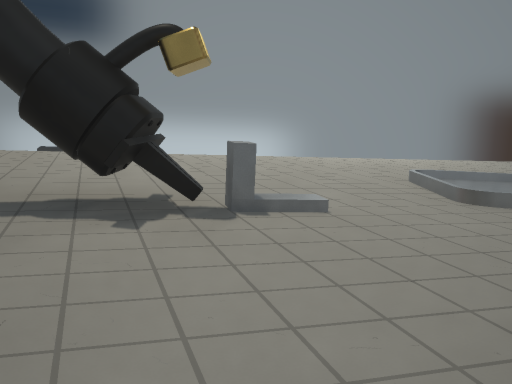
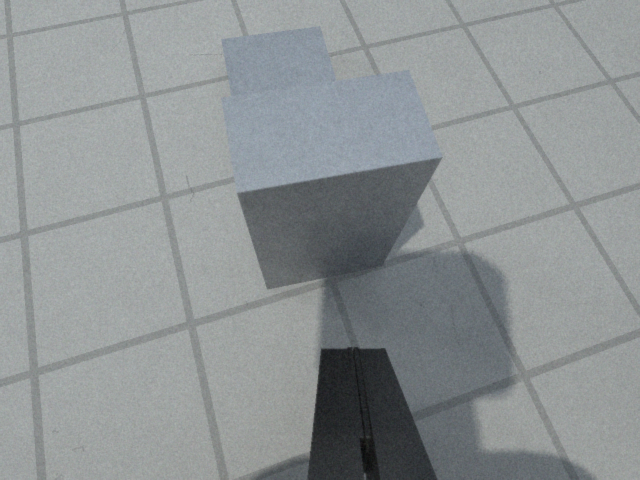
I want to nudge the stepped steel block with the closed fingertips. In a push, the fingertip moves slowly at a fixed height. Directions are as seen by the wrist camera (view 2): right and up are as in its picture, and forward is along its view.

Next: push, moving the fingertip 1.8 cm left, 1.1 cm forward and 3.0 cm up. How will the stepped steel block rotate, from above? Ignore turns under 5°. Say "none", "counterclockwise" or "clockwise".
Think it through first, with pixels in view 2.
The push goes from (351, 364) to (271, 226).
In view 2, it goes mostly up.
The center of mass is at (307, 164). Projected to the push's height, it's at (307, 180).
The push's line passes left of the center of mass.
Pushing up, left of the center of mass, turns it clockwise.
Answer: clockwise
